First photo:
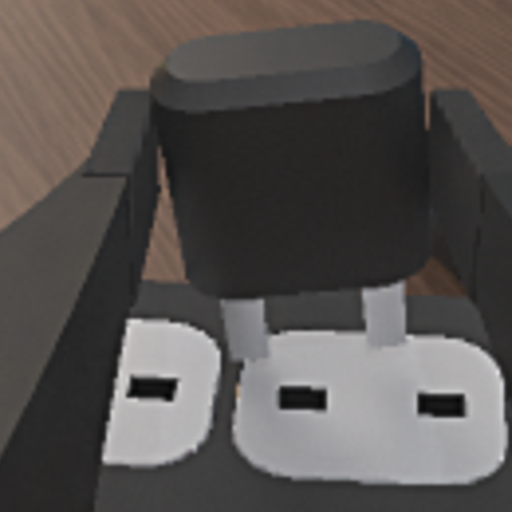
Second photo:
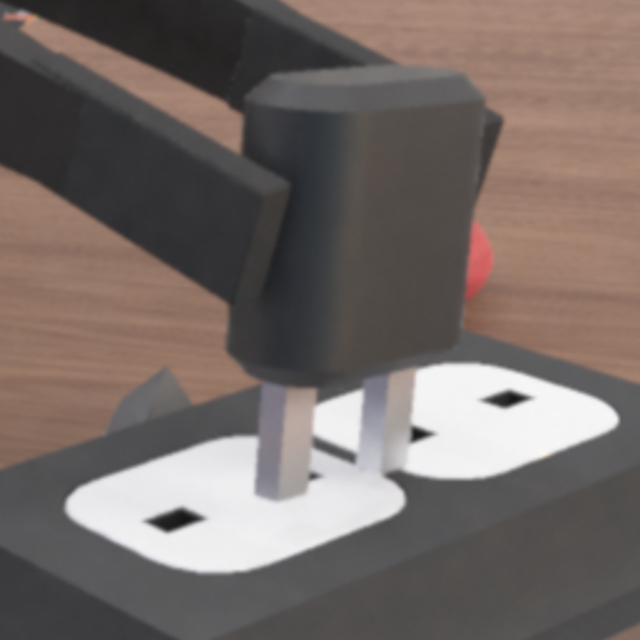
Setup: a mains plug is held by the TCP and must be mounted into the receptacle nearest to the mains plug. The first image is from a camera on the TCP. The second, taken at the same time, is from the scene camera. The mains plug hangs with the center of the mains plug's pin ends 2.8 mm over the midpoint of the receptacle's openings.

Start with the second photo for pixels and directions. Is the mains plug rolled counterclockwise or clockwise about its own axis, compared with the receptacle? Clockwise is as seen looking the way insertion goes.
counterclockwise
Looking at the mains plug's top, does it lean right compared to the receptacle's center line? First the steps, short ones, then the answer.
Lower end at (332, 483)
50 mm back along its center line: (365, 115)
If it were straight, that would be at (345, 123)
The difference has a component of 21.0 px right
At about 8.02 px/mm, that's 21.0 / 8.02 = 2.6 mm
Its top leans asin(2.6 / 50) = 3° that way, so its lower end points left
Final answer: yes
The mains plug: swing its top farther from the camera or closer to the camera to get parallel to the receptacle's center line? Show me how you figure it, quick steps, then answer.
If it were straight, the mains plug would be seen about 66° from end-on
It's seen about 73° from end-on
Its top leans 73 - 66 = 7° farther from the camera, so its lower end points closer to the camera
Final answer: closer
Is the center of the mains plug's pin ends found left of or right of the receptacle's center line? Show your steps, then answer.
Lower end at (332, 483), receptacle at (234, 498)
Gap along the axis ≈ 2.8 mm
Pushed straight in, it lands at (331, 502)
Its miss has a component of 97.0 px right
Scale that way ≈ 7.51 px/mm
Offset = 97.0 / 7.51 = 12.9 mm
Final answer: right
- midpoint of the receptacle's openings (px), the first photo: (372, 401)
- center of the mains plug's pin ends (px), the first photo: (318, 347)
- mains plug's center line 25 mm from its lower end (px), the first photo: (304, 225)
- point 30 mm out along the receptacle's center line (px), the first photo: (384, 249)
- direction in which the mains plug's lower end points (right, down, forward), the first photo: [0.12, 0.84, 0.53]
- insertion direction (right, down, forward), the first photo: [0.00, 0.86, 0.51]
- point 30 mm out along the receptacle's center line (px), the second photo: (238, 290)
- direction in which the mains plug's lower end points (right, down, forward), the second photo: [-0.03, 0.97, 0.24]
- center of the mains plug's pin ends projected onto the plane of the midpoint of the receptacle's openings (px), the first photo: (318, 359)
